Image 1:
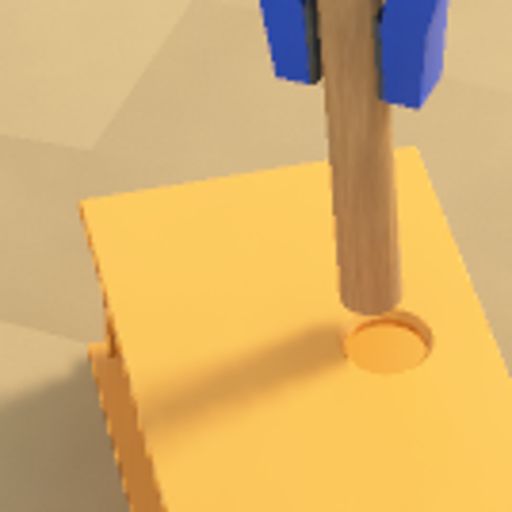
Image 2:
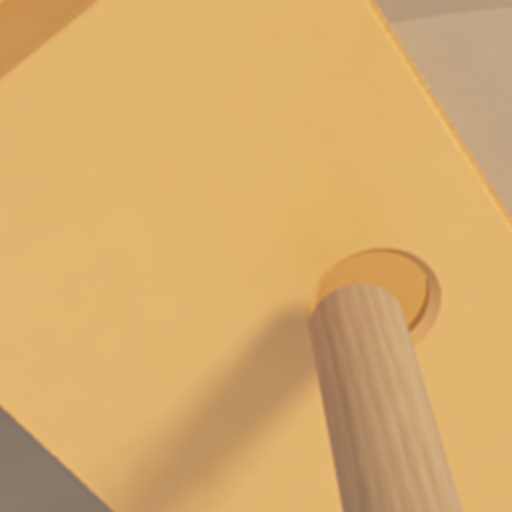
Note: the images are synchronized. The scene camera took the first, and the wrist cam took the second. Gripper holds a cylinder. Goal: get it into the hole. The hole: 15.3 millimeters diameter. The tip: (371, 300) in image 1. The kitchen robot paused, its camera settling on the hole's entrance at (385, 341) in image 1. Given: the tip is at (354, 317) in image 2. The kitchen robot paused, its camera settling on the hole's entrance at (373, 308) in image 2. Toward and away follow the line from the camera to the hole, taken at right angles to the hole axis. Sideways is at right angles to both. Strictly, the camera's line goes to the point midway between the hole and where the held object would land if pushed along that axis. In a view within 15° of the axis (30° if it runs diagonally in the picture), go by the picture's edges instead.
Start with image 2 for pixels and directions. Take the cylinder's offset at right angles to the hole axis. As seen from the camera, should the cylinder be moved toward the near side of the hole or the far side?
far

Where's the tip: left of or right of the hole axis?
Left

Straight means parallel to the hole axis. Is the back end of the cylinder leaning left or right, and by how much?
Left, 3°

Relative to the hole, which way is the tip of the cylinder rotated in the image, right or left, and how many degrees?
Right, 3 degrees

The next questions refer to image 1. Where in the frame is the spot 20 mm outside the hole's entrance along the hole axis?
(385, 259)

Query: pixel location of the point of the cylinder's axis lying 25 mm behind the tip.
(364, 195)

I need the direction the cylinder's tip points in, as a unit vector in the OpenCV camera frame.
[0.07, 0.84, 0.53]

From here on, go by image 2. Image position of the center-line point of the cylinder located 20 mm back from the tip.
(377, 412)

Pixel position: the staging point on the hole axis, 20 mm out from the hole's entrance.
(406, 397)

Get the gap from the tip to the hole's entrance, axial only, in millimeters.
6.4

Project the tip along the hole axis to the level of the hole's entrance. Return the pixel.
(345, 291)

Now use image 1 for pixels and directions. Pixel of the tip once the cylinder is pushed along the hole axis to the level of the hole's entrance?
(371, 326)
